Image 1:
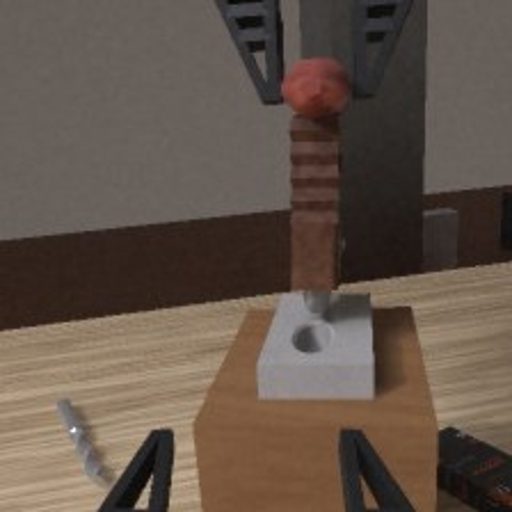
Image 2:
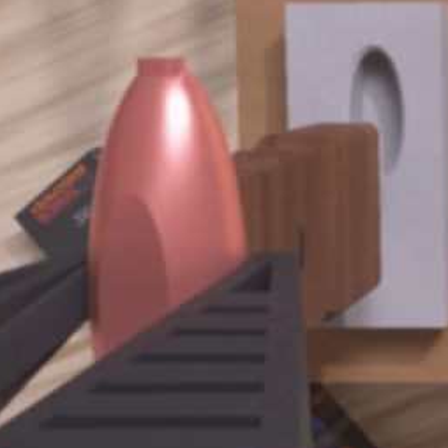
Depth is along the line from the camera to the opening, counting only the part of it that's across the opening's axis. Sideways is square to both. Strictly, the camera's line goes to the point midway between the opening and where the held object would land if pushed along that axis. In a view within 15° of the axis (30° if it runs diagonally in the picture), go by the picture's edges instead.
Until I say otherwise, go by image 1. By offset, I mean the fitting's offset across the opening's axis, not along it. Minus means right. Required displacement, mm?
1.5 mm
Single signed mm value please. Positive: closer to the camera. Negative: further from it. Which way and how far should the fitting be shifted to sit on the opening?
14.8
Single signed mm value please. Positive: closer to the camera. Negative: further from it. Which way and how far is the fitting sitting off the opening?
-14.8
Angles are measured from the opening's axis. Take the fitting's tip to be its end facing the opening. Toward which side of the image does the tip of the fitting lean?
Left
